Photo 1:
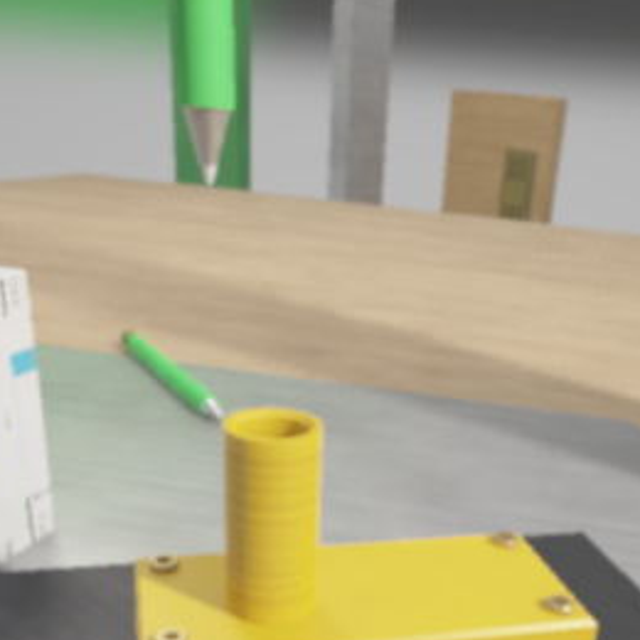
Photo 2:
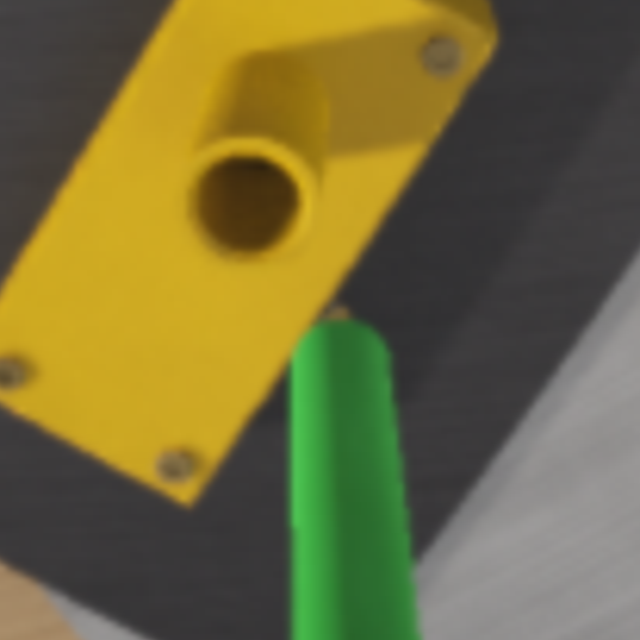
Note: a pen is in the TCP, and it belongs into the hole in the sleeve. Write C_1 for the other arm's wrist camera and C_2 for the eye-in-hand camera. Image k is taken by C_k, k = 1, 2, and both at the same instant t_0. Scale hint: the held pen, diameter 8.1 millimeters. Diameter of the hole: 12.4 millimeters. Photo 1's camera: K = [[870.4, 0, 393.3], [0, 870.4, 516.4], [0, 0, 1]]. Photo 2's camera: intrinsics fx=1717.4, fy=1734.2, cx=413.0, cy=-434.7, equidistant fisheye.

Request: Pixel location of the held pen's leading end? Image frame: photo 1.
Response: x=209, y=184

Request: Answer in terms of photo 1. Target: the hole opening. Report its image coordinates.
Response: x=273, y=424

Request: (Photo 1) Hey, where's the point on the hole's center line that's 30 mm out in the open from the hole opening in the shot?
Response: x=274, y=240

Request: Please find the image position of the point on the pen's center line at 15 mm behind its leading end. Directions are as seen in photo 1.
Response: x=205, y=76

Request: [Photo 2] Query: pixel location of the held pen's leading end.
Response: x=337, y=308

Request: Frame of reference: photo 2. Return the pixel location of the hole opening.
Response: x=248, y=206

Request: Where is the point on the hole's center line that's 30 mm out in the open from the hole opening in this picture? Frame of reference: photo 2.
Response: x=228, y=318

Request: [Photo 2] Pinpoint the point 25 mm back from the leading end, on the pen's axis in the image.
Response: x=345, y=441

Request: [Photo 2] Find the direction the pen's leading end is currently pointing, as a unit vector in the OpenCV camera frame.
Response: [-0.07, -0.02, 1.00]

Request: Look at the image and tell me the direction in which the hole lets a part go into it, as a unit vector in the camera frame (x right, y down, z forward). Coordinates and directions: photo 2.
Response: [-0.03, 0.00, 1.00]

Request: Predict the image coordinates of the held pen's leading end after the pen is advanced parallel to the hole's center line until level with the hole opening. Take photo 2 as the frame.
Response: x=342, y=171

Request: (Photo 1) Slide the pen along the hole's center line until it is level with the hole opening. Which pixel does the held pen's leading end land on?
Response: x=213, y=412

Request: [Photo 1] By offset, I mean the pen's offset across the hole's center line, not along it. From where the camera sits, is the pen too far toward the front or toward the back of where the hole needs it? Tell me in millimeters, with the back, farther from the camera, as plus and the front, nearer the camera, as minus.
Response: +5.7 mm

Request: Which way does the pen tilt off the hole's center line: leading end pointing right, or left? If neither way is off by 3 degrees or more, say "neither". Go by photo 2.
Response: neither

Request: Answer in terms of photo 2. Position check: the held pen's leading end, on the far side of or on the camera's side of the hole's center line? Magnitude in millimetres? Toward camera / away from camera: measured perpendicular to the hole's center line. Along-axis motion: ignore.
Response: 5.6 mm to the camera's side

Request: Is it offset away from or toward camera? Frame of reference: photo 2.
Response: Toward
